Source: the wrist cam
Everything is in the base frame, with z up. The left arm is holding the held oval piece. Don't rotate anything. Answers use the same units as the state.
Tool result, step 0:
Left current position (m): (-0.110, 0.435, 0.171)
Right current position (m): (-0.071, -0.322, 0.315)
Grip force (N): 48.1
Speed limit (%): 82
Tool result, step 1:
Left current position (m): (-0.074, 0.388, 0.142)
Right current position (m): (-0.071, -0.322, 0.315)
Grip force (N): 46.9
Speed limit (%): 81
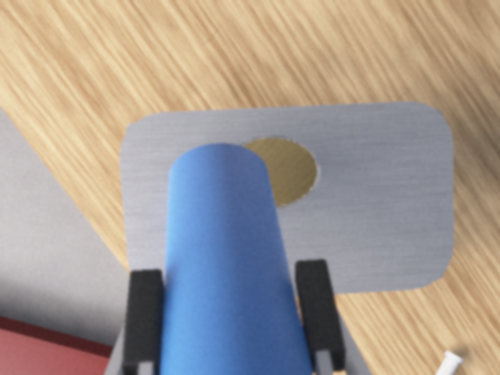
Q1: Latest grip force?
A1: 46.9 N
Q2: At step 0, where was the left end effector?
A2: (-0.110, 0.435, 0.171)
